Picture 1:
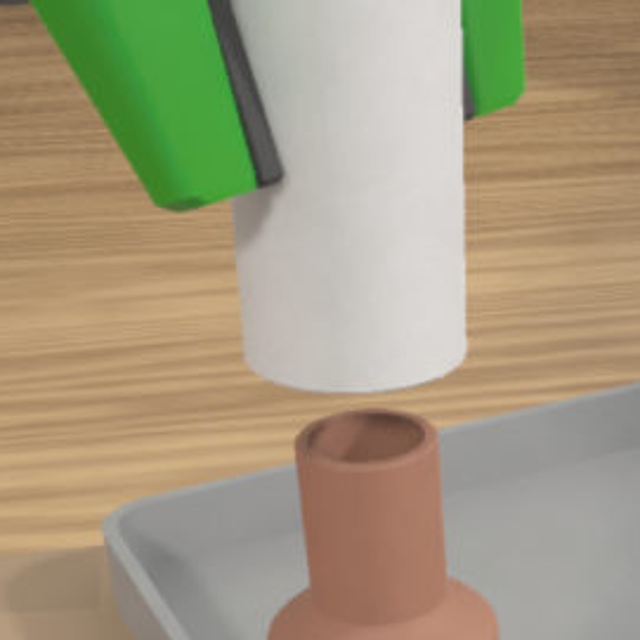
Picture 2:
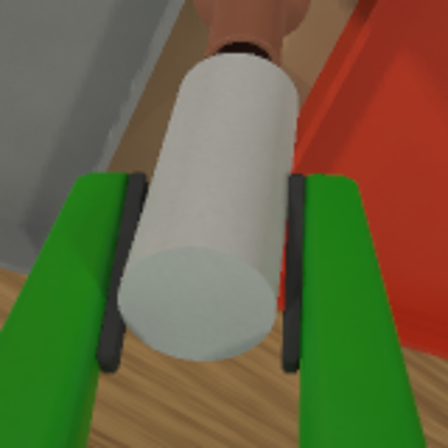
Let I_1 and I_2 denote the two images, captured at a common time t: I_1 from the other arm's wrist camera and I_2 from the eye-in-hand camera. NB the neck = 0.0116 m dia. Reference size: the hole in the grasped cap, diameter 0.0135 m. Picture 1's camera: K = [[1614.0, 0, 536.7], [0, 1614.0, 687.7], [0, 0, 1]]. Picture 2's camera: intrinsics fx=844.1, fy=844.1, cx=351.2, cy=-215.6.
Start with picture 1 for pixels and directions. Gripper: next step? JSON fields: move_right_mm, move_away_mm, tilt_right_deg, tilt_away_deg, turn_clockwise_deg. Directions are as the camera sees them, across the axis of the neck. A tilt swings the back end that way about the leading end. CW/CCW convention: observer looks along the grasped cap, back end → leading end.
{"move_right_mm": 0.2, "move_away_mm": 0.2, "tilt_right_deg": -2, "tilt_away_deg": -2, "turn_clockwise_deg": 0}

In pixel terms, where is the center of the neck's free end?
(366,436)

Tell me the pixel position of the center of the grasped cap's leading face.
(356,355)

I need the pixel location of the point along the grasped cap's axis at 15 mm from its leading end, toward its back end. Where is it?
(345,158)

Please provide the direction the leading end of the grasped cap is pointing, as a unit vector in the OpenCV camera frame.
[-0.01, 0.85, 0.52]

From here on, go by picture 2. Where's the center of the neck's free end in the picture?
(241,67)

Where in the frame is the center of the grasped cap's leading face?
(239,100)

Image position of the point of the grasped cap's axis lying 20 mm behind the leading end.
(215,217)

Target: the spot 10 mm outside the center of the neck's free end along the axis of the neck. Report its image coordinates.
(234,115)

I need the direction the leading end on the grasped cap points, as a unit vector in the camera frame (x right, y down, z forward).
[0.02, -0.35, 0.94]

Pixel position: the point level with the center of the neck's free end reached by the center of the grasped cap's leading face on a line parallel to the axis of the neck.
(243,68)

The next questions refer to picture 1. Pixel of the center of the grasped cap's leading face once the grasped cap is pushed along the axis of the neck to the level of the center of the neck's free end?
(363,438)

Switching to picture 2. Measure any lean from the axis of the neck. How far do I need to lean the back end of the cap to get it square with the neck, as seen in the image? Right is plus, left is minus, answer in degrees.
2°

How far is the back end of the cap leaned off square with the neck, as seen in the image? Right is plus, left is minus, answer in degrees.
-2°
